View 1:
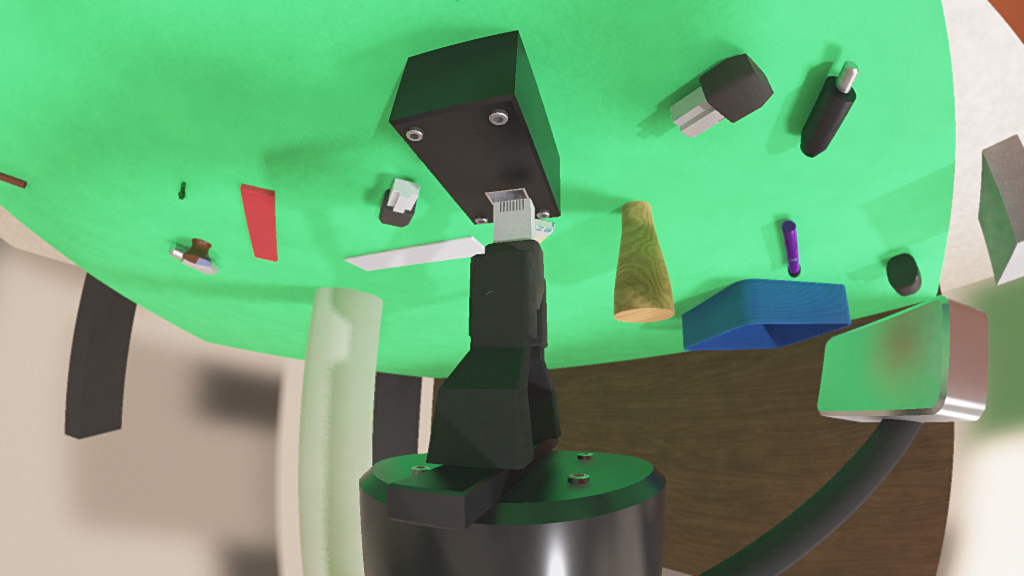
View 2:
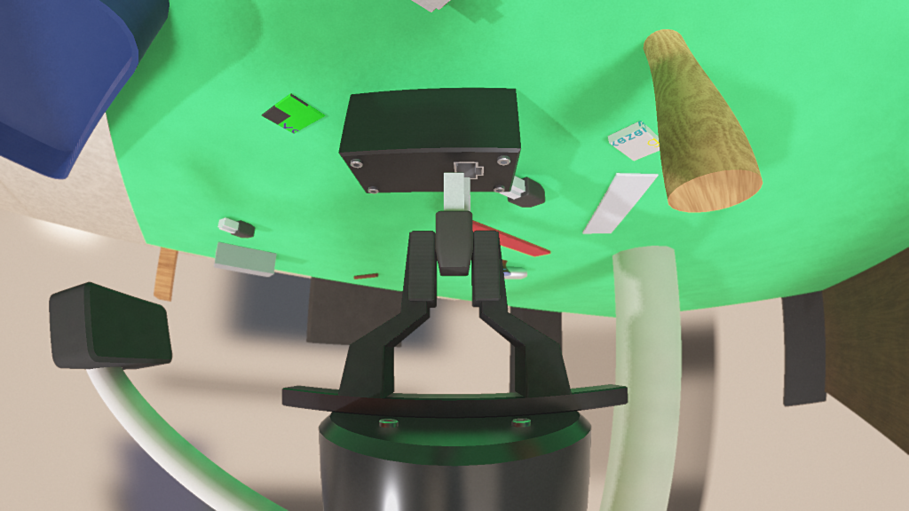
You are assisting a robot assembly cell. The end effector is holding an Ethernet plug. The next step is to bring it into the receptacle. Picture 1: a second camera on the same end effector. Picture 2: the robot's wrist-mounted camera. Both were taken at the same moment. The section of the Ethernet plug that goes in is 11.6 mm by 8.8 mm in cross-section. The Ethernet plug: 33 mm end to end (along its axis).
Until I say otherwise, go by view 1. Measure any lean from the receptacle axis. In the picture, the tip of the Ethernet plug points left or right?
left

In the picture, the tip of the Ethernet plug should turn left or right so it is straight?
right

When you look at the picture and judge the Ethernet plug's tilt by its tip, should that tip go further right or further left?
The tip should go further right.

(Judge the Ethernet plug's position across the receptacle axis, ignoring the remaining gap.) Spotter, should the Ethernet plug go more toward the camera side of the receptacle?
No

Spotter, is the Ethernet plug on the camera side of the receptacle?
Yes

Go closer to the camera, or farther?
Farther.

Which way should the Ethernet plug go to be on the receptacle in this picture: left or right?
left

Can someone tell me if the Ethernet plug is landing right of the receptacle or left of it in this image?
It's landing right of it.

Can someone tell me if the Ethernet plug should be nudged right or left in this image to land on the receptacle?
It should be nudged left.
